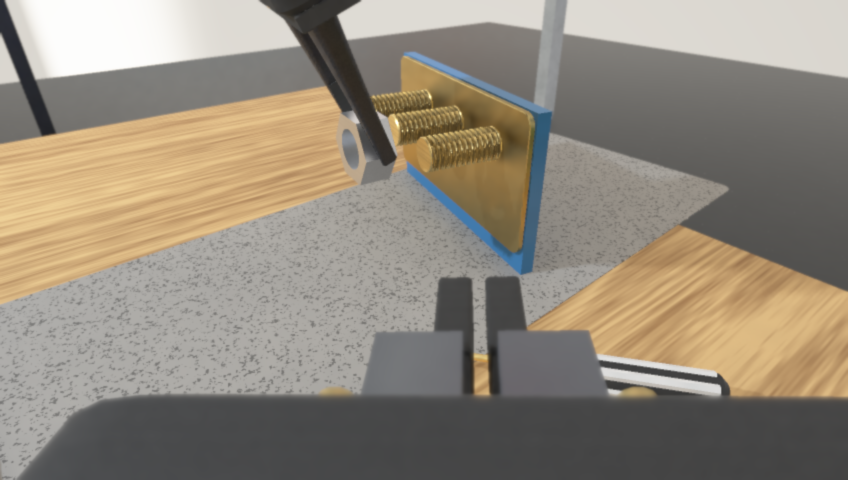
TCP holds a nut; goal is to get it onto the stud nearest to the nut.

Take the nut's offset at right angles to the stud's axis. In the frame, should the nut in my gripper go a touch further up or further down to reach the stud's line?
down

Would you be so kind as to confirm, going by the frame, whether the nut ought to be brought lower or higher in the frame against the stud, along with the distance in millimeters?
Lower, 9.7 mm

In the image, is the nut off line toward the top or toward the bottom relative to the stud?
Toward the top

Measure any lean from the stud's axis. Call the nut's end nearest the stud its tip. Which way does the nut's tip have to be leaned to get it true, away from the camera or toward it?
Toward

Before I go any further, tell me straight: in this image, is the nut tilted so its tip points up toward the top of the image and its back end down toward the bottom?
Yes

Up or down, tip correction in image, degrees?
Down 2.8°

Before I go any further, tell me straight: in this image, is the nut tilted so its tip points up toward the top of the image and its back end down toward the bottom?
Yes
